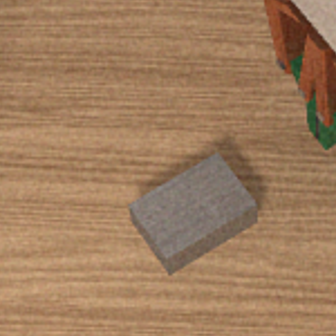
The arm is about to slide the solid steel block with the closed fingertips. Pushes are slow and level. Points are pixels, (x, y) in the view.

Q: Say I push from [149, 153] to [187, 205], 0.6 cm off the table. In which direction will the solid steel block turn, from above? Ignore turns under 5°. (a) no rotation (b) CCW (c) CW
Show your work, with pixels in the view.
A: In the view, it goes mostly down.
The center of mass is at [193, 213].
The push's line passes through the center of mass.
Pushing down, through the center of mass, slides it with almost no turn.
Answer: a
